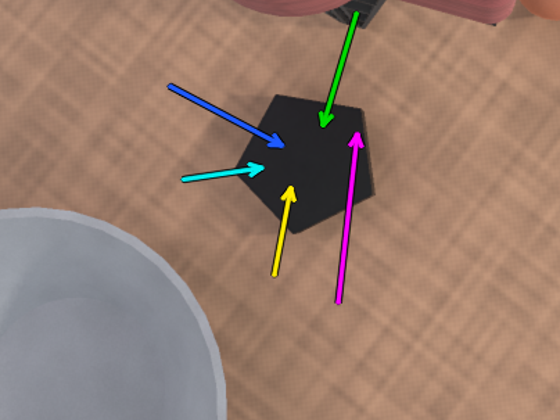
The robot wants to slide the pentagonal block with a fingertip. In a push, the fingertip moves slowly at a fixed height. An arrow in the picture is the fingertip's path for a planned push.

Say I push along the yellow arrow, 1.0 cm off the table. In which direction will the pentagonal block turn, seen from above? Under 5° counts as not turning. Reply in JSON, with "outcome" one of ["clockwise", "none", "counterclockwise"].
{"outcome": "none"}
